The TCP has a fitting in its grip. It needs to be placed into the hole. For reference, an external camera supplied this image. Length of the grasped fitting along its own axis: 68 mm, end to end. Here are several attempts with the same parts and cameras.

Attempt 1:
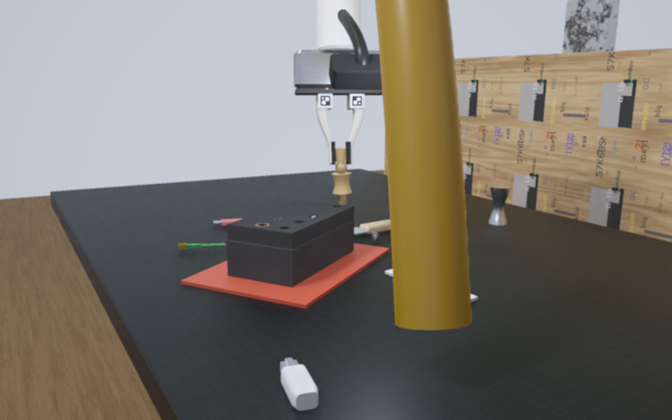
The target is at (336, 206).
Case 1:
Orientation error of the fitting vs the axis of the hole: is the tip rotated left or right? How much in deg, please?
right, 3°

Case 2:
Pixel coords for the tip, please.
(342, 203)

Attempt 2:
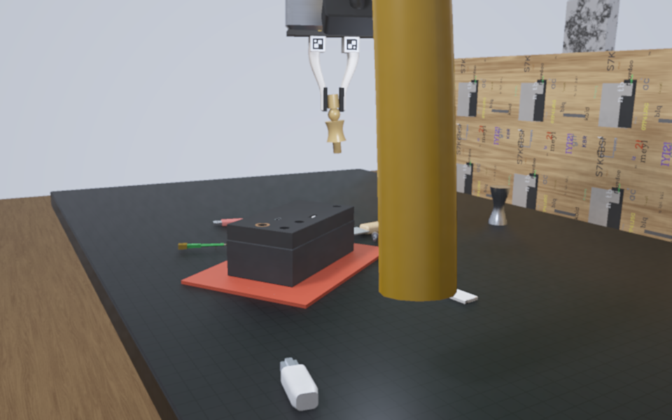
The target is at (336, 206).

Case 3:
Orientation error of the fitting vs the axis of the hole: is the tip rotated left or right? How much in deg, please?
right, 6°

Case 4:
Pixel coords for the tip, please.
(337, 153)

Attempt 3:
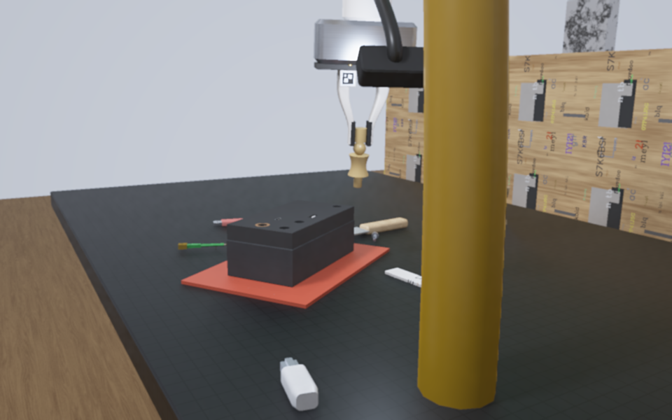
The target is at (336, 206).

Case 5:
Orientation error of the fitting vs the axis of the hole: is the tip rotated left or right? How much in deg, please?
left, 2°

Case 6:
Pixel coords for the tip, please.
(357, 186)

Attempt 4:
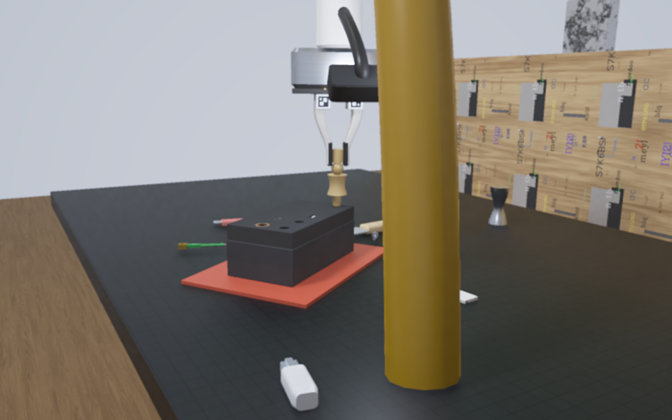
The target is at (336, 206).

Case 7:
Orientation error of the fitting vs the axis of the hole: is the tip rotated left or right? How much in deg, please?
0°

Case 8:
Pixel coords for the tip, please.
(336, 205)

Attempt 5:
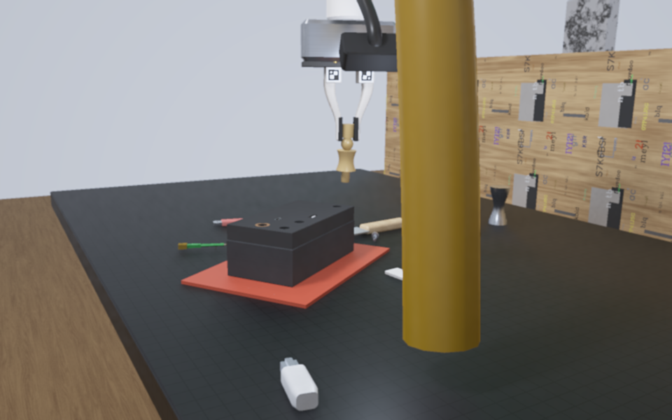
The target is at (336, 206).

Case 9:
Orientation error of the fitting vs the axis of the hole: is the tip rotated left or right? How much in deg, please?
left, 2°

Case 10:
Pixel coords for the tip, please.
(345, 181)

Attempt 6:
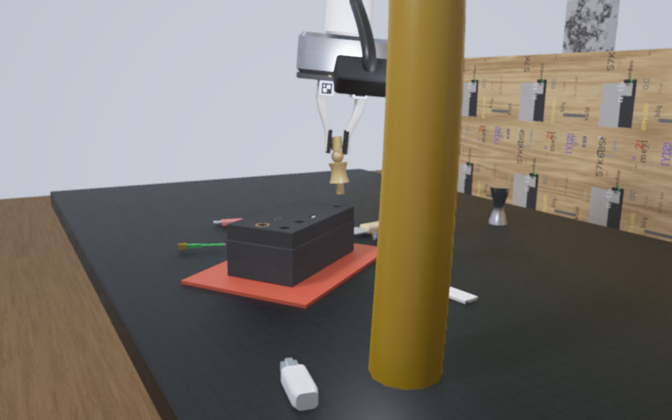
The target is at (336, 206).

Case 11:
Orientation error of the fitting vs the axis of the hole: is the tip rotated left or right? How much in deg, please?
right, 5°

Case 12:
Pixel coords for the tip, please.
(340, 194)

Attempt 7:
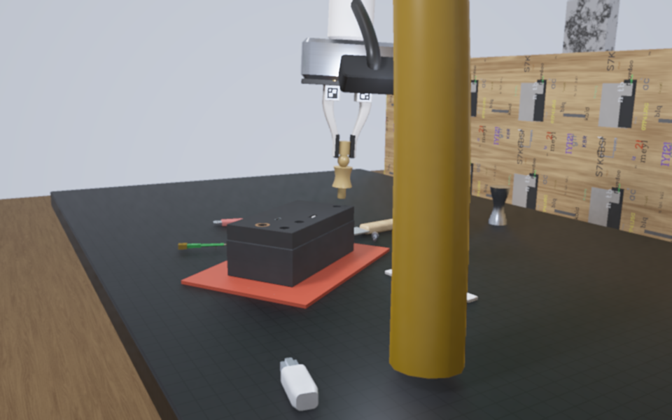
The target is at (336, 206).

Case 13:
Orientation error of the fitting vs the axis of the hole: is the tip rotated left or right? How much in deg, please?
left, 2°

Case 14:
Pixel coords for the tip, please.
(341, 198)

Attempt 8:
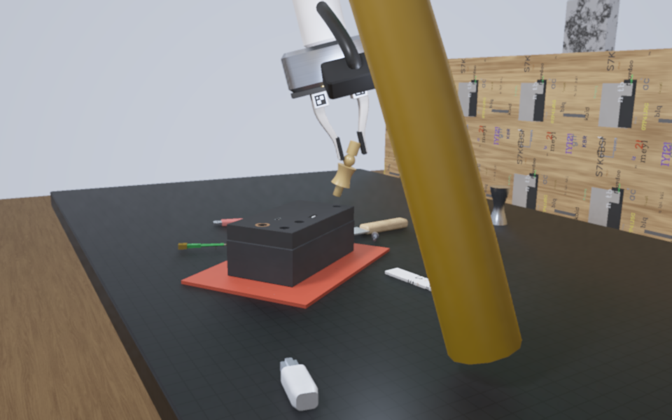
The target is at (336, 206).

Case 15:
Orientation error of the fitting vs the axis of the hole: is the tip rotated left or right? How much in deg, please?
left, 19°

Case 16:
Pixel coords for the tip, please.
(336, 195)
